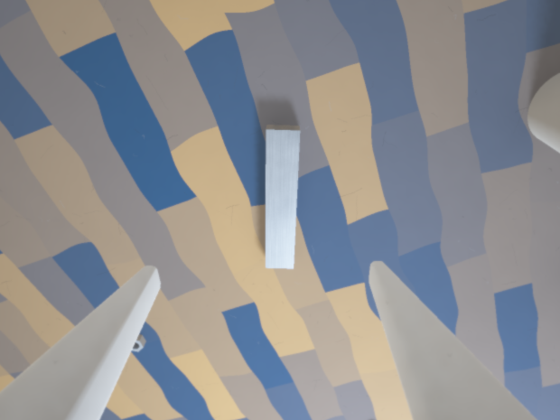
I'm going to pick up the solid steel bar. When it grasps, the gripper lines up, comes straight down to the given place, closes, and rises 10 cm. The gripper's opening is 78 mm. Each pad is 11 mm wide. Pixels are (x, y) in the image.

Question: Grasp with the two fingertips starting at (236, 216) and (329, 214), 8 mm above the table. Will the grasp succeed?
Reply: Yes
